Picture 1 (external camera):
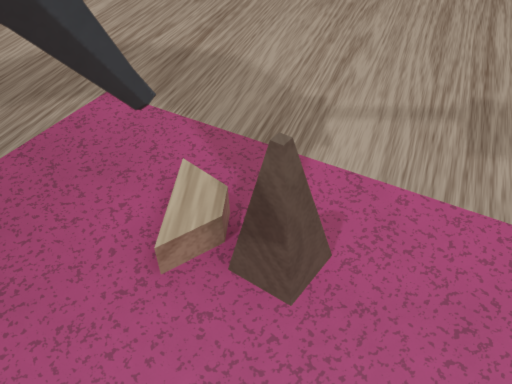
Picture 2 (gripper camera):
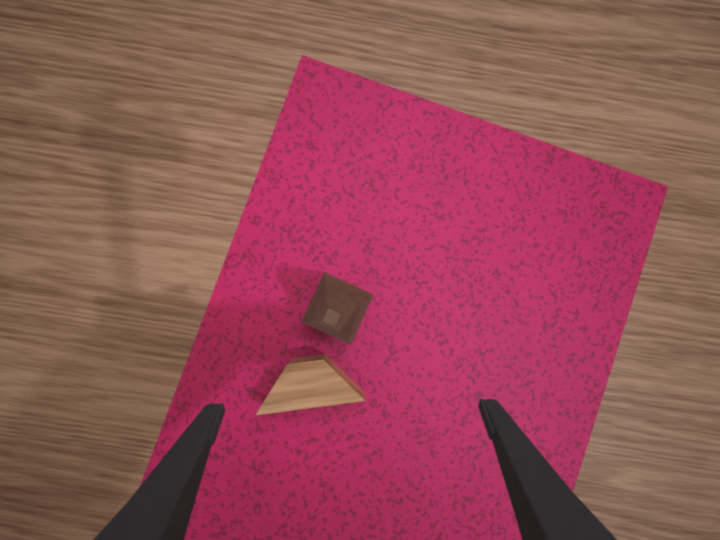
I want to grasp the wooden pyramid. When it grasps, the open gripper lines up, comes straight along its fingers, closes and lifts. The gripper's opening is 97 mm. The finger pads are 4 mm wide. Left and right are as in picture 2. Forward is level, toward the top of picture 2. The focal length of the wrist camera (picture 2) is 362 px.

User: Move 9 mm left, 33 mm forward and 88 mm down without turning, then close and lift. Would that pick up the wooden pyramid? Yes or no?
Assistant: Yes
